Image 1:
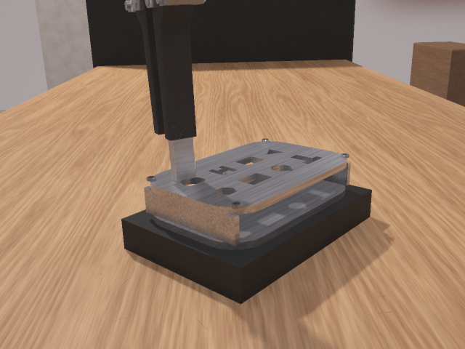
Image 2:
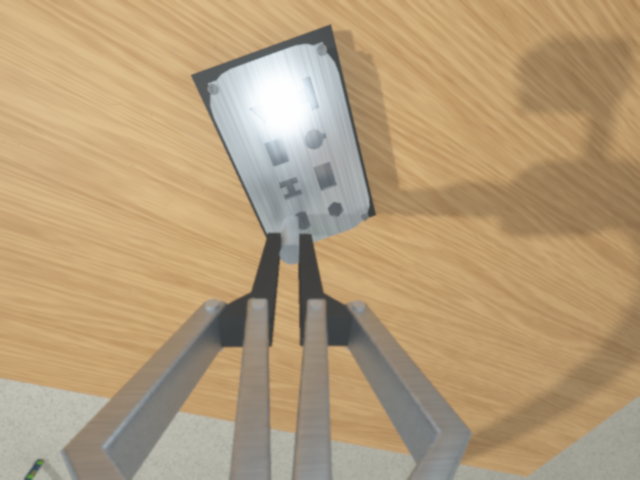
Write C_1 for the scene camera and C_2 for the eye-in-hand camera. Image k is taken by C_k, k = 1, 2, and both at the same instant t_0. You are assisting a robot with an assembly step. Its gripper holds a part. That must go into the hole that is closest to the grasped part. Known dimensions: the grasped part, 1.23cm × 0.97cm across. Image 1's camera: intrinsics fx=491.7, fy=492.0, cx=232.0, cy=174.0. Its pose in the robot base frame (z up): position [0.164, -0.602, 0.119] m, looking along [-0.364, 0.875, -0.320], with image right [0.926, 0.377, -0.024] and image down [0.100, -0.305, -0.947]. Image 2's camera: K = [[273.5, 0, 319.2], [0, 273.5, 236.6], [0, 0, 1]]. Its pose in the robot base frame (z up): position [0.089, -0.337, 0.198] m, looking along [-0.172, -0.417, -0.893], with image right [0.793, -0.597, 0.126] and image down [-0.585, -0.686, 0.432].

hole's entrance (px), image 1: (193, 181)
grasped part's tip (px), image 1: (184, 177)
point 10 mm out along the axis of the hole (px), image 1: (192, 162)
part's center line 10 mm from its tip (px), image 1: (182, 158)
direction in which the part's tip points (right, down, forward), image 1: [0.06, 0.95, 0.29]
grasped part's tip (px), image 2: (292, 224)
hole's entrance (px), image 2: (302, 220)
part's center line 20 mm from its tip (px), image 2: (292, 238)
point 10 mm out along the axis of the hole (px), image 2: (304, 227)
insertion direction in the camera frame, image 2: [-0.13, -0.43, 0.89]
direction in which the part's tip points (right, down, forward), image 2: [-0.08, -0.45, 0.89]
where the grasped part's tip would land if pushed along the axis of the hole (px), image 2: (292, 223)
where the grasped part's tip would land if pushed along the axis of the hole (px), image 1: (184, 178)
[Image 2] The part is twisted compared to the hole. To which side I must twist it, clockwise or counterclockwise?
Counterclockwise
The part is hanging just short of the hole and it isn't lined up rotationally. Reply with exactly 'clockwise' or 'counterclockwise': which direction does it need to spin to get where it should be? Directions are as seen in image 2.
counterclockwise
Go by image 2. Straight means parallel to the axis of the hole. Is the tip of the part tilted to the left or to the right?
The tip is tilted to the right.
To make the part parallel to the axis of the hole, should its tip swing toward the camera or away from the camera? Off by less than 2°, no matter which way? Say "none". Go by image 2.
none
